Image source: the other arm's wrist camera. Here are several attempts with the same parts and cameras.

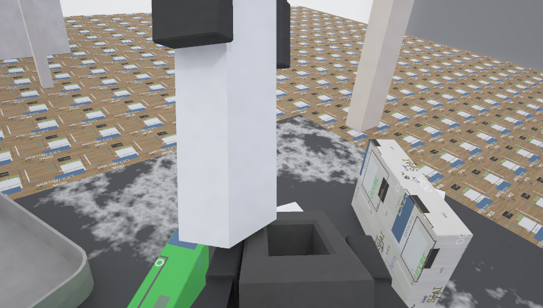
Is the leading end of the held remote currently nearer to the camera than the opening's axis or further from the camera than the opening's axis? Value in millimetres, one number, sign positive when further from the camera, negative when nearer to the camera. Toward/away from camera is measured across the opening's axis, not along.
0
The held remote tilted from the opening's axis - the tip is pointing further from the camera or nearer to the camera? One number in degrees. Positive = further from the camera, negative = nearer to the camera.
0
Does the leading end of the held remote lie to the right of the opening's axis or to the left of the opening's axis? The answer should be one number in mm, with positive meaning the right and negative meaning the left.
-21
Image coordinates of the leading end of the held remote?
(232, 229)
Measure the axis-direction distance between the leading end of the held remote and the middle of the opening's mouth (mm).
3

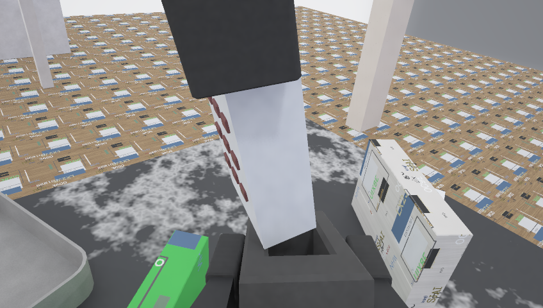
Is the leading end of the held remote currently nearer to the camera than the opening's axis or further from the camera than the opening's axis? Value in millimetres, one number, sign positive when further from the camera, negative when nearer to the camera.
2
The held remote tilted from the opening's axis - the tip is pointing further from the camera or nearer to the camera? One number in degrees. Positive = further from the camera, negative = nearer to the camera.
33
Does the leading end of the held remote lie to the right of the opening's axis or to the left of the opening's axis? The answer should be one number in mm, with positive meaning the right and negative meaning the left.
-8
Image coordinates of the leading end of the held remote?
(270, 202)
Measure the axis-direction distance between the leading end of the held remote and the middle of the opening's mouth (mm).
11

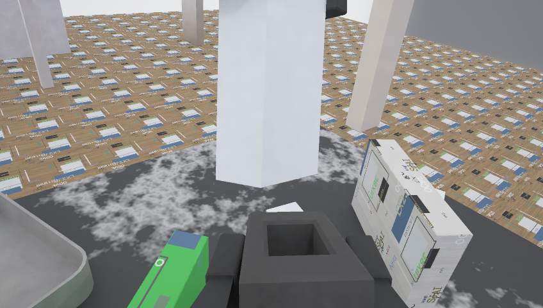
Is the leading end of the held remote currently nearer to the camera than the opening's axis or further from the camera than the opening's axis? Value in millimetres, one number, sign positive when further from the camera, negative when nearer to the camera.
0
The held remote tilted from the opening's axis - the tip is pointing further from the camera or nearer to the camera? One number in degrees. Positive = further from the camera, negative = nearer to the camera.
2
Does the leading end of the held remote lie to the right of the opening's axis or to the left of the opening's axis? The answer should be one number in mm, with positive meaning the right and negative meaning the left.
-8
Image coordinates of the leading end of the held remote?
(270, 176)
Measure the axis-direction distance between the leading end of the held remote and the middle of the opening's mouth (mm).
20

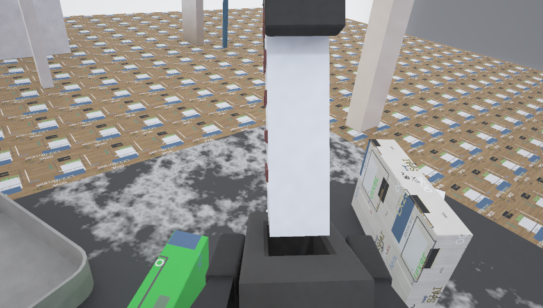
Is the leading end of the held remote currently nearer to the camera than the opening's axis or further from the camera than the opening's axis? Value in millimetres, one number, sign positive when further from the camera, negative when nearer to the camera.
0
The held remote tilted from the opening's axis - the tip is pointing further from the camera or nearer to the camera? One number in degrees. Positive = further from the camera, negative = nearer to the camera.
0
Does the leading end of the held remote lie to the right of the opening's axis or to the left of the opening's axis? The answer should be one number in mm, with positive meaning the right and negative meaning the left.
0
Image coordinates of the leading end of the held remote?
(294, 220)
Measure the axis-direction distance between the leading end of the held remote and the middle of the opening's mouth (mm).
5

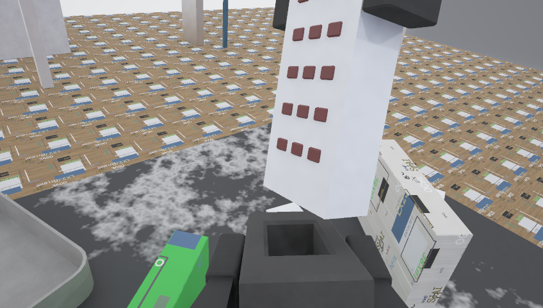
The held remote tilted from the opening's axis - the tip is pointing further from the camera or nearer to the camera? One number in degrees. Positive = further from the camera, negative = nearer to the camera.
4
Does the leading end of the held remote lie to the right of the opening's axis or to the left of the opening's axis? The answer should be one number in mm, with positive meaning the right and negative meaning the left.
6
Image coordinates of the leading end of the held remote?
(310, 199)
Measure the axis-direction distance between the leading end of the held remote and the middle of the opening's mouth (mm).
12

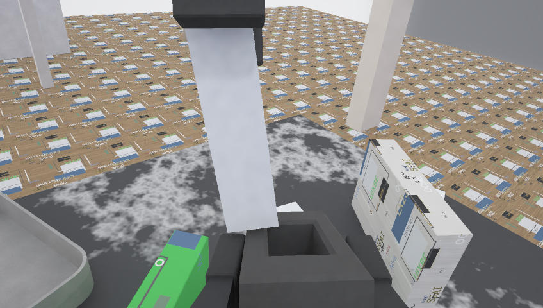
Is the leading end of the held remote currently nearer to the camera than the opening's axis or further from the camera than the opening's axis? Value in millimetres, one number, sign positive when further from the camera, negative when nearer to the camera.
16
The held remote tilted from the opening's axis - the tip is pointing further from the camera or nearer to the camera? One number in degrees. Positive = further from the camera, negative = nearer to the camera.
21
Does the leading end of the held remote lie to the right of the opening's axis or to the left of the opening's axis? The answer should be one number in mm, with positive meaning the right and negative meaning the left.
-15
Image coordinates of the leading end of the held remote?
(252, 202)
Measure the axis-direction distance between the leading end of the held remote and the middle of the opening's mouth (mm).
8

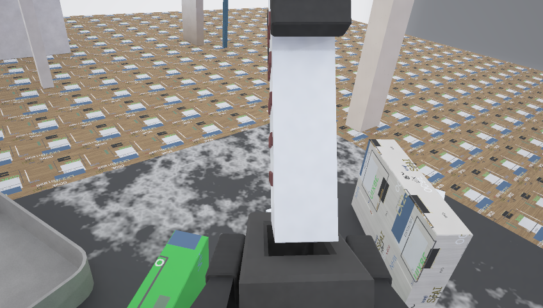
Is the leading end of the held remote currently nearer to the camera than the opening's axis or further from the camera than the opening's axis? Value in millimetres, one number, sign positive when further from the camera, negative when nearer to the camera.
-5
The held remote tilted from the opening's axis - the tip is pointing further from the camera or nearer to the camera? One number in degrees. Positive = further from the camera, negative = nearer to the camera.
-5
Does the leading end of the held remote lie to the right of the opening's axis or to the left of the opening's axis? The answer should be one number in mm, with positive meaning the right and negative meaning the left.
2
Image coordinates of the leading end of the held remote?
(299, 229)
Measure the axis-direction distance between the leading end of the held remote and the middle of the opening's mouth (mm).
3

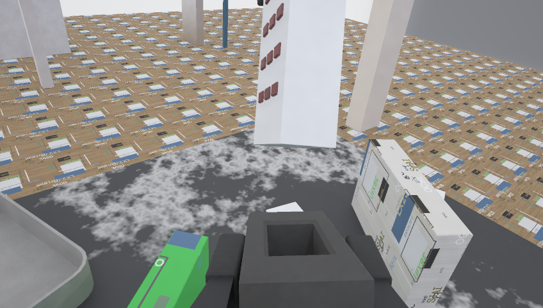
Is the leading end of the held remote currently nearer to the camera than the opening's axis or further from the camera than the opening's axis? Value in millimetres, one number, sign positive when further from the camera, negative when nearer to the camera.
2
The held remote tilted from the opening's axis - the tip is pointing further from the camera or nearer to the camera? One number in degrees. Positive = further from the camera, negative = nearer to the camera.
-5
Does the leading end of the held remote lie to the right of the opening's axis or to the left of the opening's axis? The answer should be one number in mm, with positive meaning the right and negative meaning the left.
-1
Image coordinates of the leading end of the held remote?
(289, 146)
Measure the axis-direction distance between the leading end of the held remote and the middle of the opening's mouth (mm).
30
